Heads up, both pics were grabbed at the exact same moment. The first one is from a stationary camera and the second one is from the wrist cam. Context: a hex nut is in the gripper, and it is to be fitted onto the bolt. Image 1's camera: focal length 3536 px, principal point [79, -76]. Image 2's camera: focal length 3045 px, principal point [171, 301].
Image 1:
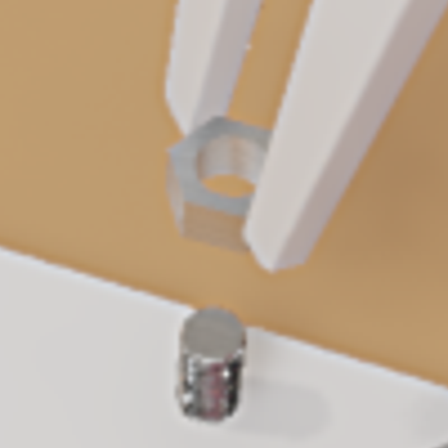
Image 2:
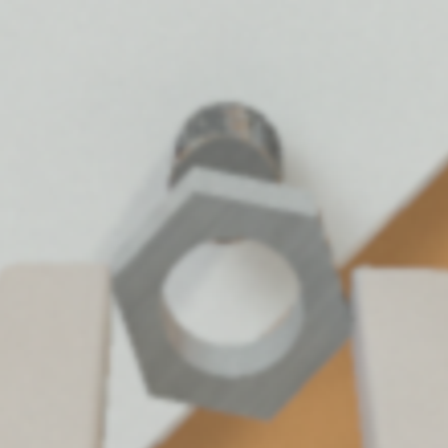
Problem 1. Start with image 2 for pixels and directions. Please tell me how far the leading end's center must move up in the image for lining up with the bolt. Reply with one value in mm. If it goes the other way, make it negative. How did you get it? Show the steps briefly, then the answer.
Leading end at [230, 278], bolt at [224, 189]
Gap along the axis ≈ 24.7 mm
Pushed straight on, it lands at [237, 200]
Its miss has a component of 11.6 px down in the image
Scale that way ≈ 14.25 px/mm
Offset = 11.6 / 14.25 = 0.8 mm
So: 0.8
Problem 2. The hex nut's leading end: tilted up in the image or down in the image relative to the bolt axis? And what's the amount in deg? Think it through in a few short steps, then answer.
Leading end at [230, 278]
10 mm back along its center line: [233, 321]
If it were straight, that would be at [227, 316]
The difference has a component of 5.8 px down in the image
At about 16.82 px/mm, that's 5.8 / 16.82 = 0.3 mm
Its rear end leans asin(0.3 / 10) = 2° that way, so its leading end points up in the image
So: Up, 2 deg
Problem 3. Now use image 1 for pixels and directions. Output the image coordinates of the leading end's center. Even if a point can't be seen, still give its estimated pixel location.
[227, 203]
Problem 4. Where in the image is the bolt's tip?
[213, 333]
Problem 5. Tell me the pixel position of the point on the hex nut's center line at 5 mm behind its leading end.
[231, 176]
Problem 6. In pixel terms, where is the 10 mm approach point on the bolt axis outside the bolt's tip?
[217, 285]
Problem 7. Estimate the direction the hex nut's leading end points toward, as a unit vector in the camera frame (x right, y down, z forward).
[-0.04, 0.67, 0.74]
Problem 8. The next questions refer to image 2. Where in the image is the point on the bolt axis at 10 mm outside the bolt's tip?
[221, 217]
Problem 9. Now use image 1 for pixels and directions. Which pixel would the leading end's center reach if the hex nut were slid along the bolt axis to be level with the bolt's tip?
[216, 325]
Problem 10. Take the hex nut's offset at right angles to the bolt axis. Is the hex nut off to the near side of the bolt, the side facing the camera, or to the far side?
far
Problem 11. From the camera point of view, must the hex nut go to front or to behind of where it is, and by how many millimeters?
To front, 1.2 mm
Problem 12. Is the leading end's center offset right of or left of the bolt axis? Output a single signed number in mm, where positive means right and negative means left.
0.2
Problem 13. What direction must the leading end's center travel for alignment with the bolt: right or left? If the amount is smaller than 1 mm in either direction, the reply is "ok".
ok
